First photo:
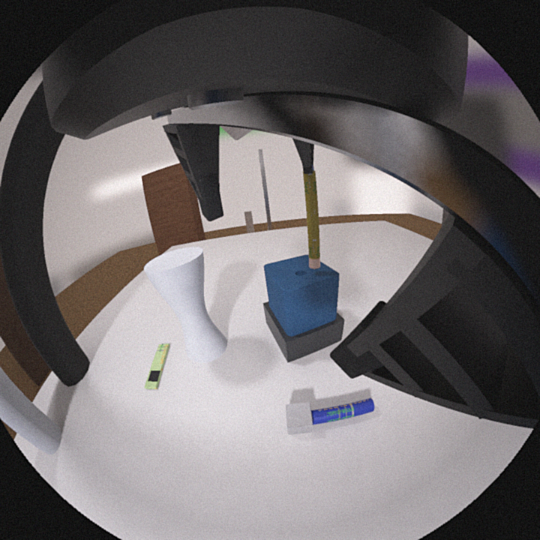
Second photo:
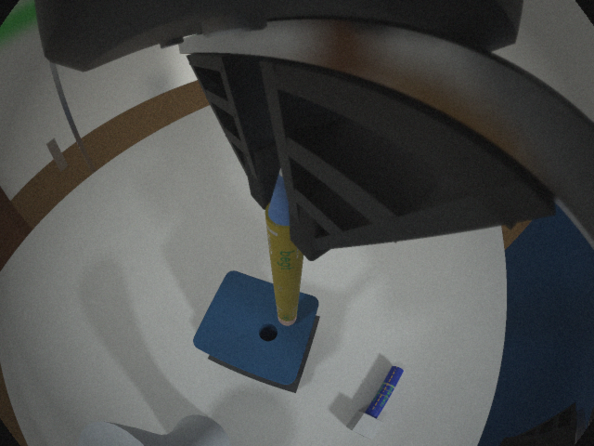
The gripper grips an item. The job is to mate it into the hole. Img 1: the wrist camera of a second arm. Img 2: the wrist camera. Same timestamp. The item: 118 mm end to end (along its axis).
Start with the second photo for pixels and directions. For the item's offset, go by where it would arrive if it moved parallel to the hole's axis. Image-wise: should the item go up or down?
Down
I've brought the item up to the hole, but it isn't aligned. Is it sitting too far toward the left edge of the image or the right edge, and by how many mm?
The right edge, 13.0 mm
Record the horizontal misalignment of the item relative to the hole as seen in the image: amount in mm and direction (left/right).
13.0 mm right
